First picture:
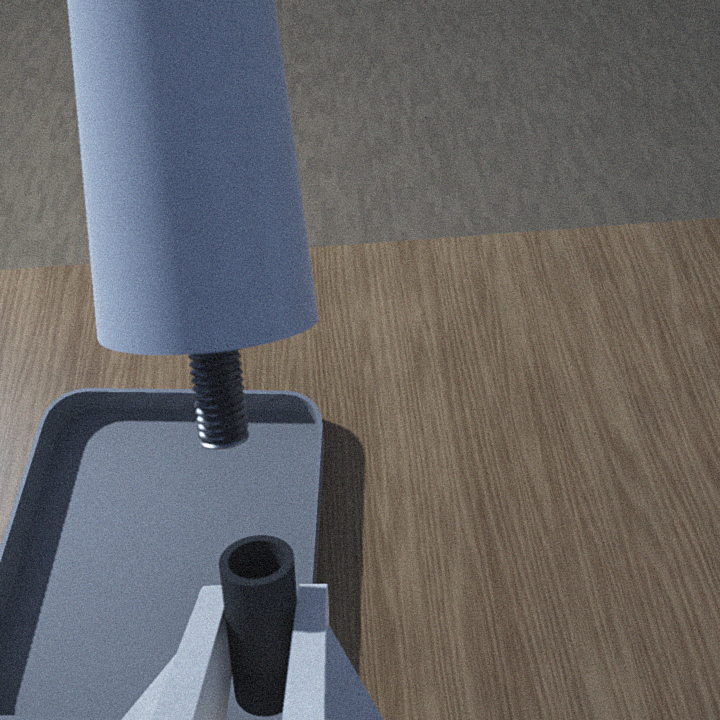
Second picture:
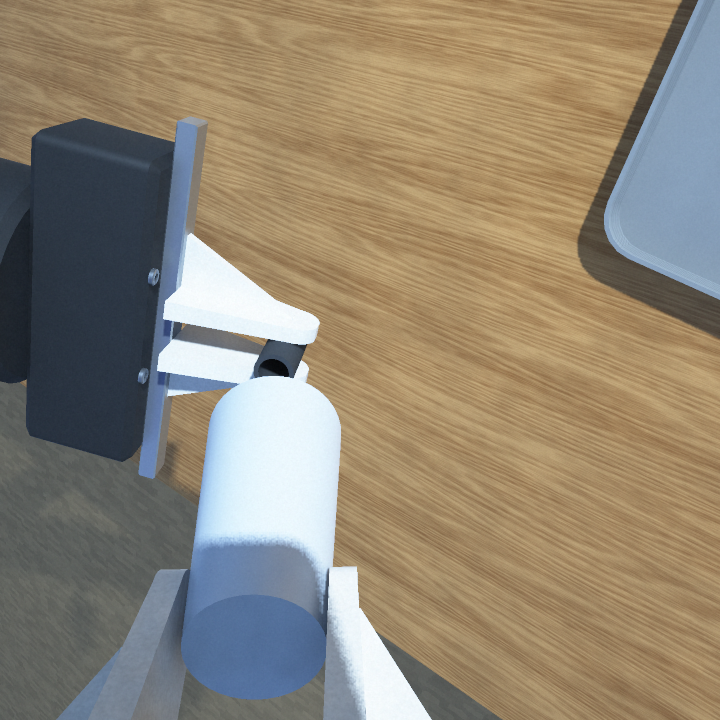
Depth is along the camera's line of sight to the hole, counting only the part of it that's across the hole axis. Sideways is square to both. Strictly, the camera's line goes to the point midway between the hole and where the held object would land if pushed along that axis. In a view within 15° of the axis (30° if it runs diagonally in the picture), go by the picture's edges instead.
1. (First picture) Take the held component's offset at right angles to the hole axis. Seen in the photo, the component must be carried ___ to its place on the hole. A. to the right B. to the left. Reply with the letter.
A
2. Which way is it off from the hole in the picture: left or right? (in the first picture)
Left
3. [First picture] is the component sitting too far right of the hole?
no
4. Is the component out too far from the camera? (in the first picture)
Yes
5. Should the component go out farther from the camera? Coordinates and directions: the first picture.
No
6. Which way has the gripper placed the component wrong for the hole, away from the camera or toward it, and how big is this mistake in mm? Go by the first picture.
Away from the camera, 5.8 mm.
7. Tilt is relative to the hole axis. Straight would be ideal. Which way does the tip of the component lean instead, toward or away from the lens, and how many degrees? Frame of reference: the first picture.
Toward the lens, 9°
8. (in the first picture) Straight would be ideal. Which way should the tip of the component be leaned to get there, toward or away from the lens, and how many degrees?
Away from the lens, 9°
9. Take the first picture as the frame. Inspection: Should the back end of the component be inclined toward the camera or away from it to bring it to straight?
The back end should be inclined 9° toward the camera.
